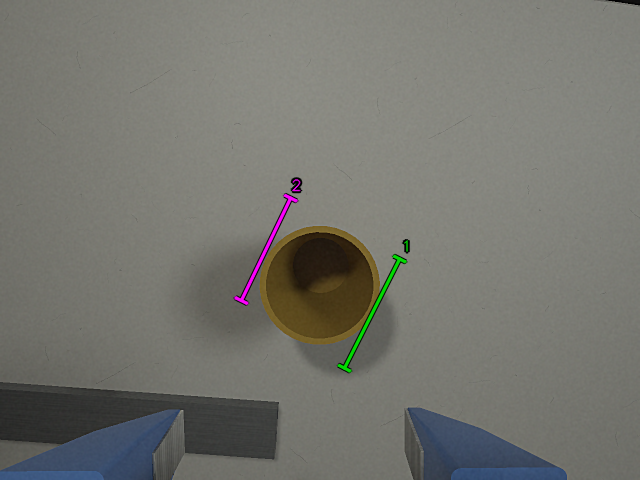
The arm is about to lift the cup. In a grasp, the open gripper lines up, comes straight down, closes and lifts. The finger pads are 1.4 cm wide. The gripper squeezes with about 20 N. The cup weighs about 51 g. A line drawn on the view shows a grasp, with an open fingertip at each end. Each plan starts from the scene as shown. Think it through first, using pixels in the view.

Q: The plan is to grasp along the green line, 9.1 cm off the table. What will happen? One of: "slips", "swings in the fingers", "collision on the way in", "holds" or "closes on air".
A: Open fingertips: [344, 368] and [399, 259]
Way in: clear.
Between the pads: nothing. They close 0.5 cm short of it.
Answer: closes on air

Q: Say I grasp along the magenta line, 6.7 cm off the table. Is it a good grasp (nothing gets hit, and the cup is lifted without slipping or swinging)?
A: Open fingertips: [241, 300] and [290, 198]
Way in: clear.
The fingers overlap it by 1.9 cm from their tips.
They meet a corner or a slope.
That's too steep for friction to hold.
Answer: No
